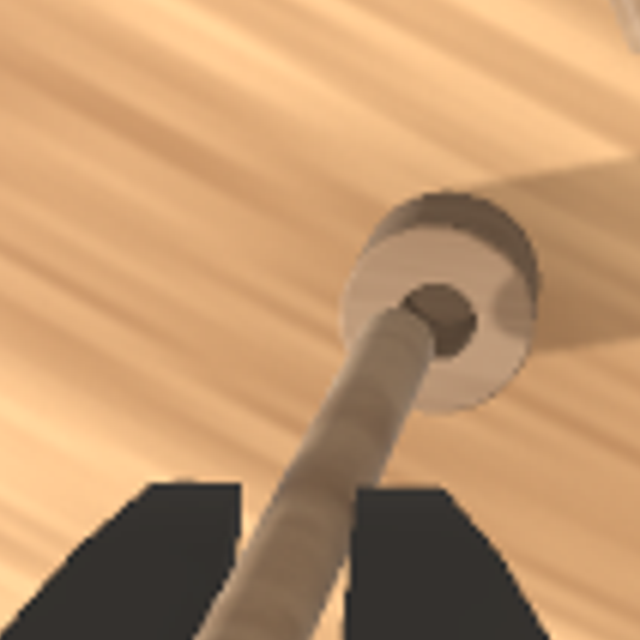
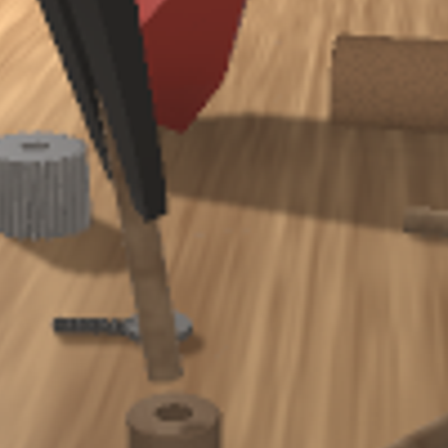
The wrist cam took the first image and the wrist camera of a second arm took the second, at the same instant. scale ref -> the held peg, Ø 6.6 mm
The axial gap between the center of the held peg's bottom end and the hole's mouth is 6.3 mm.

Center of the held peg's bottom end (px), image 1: (396, 343)
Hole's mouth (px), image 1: (436, 322)
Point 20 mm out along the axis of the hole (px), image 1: (416, 389)
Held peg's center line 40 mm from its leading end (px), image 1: (292, 562)
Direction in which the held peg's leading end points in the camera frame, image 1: [0.14, -0.17, 0.98]
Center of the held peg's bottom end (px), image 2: (165, 376)
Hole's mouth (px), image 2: (173, 413)
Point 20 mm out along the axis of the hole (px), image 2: (170, 312)
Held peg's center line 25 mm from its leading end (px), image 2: (143, 244)
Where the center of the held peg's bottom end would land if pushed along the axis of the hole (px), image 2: (166, 406)
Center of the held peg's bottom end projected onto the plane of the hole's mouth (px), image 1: (403, 323)
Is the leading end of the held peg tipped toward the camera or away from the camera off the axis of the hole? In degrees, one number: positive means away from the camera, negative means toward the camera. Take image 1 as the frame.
-7
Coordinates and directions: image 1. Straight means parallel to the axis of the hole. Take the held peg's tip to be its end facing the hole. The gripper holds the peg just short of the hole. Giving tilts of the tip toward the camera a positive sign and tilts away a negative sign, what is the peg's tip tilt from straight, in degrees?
+7°
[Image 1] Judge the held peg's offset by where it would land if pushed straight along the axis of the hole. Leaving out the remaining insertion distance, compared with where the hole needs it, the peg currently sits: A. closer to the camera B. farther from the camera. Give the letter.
B
